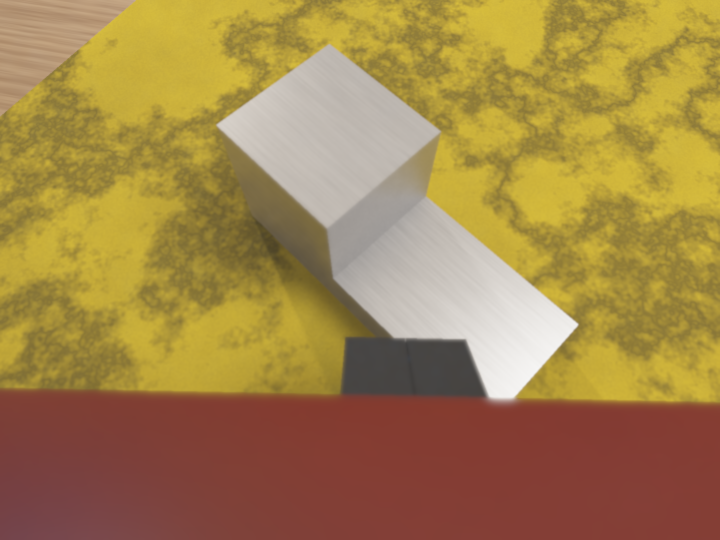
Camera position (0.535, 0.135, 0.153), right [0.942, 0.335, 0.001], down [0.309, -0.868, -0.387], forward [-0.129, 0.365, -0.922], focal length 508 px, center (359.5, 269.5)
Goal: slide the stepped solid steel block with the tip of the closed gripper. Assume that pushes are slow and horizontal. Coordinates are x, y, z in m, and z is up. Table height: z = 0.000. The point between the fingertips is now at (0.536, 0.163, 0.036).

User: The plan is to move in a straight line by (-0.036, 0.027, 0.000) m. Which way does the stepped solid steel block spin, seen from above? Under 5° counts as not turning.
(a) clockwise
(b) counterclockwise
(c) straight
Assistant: a

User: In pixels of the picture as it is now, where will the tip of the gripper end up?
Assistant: (303, 220)

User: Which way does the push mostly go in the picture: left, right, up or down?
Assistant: up

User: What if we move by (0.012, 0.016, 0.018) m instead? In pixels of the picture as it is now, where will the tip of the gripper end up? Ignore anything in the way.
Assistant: (490, 292)

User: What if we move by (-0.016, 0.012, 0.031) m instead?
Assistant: (355, 240)

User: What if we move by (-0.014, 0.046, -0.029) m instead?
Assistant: (398, 235)

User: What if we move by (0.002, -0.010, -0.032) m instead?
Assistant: (390, 422)
